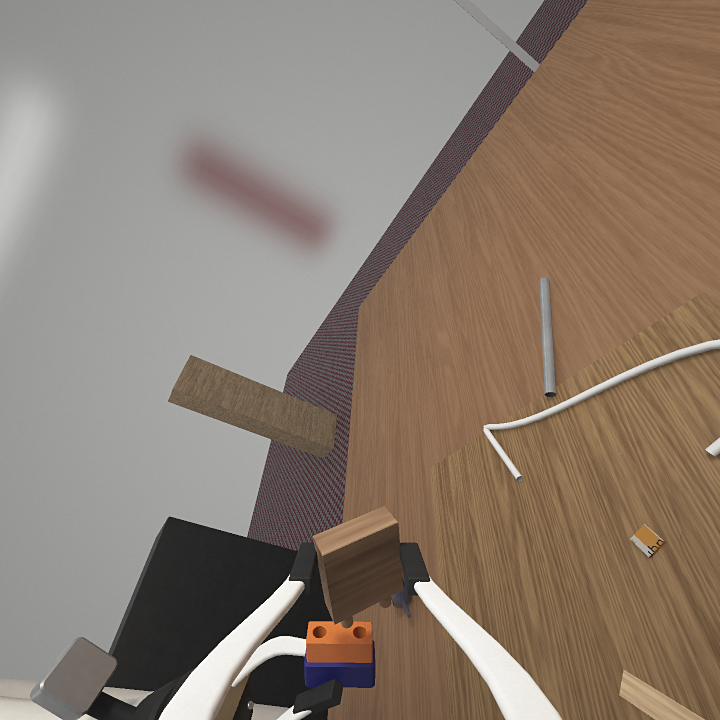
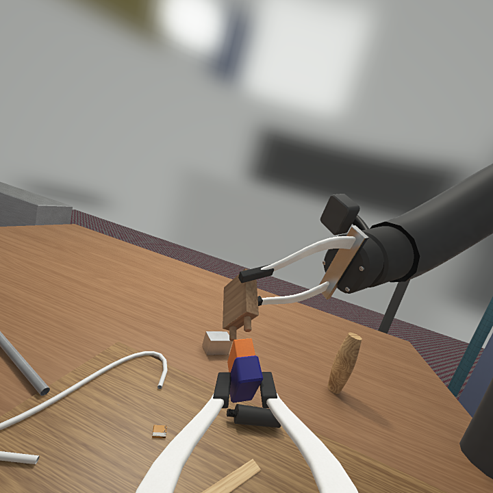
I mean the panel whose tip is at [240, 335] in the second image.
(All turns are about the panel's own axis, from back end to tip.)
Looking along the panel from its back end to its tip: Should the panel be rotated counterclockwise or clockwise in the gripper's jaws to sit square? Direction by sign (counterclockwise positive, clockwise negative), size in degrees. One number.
-25.3
